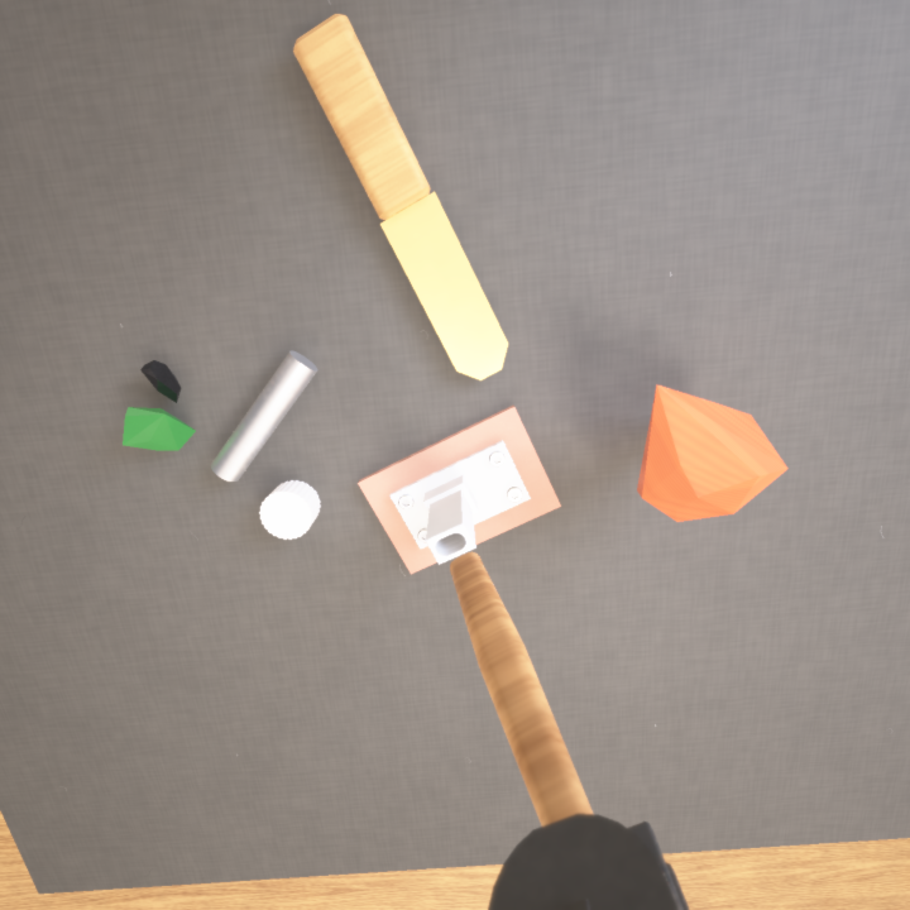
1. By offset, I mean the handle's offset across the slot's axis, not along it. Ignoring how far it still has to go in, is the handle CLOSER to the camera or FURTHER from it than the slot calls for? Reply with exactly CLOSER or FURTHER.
CLOSER
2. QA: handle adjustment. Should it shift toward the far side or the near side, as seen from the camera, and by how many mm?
Far side, 2.5 mm
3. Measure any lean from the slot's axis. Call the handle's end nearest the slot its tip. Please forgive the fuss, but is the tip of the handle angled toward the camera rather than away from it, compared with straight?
No
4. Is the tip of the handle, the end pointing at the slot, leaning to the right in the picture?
No
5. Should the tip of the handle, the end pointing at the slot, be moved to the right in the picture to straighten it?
Yes
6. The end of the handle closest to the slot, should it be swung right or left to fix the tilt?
It should be swung right.
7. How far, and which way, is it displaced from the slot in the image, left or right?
4.2 mm right
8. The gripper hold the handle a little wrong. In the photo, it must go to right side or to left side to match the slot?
Left side
